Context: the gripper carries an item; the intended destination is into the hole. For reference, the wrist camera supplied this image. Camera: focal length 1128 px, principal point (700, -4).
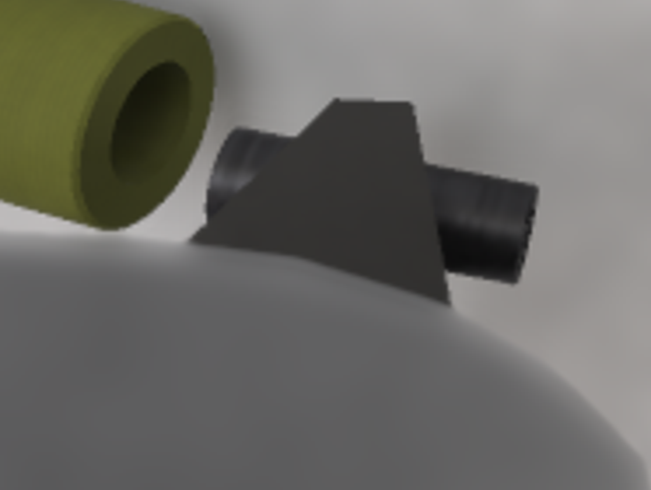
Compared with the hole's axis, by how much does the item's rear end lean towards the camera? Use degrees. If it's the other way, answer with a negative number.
-8
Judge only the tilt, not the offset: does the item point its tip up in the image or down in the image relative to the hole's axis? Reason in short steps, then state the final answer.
Tip at (227, 176)
20 mm back along its center line: (478, 225)
If it were straight, that would be at (466, 243)
The difference has a component of 20.0 px up in the image
At about 13.2 px/mm, that's 20.0 / 13.2 = 1.5 mm
Its rear end leans asin(1.5 / 20) = 4° that way, so its tip points down in the image
=> down
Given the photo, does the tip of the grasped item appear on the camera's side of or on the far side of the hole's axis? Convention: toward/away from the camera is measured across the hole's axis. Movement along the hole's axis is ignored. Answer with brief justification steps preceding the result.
Tip at (227, 176), hole at (153, 123)
Gap along the axis ≈ 8.5 mm
Pushed straight in, it lands at (129, 149)
Its miss has a component of 11.9 px towards the camera
Scale that way ≈ 6.71 px/mm
Offset = 11.9 / 6.71 = 1.8 mm
=> camera's side
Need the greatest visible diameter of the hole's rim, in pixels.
131 px
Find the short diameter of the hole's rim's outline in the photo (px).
68 px
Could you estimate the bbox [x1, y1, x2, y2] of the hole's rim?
[110, 61, 191, 185]
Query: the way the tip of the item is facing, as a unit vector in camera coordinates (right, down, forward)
[-0.98, -0.20, -0.05]
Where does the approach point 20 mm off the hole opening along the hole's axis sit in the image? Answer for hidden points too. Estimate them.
(381, 185)
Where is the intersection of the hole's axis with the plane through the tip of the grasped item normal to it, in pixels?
(248, 149)
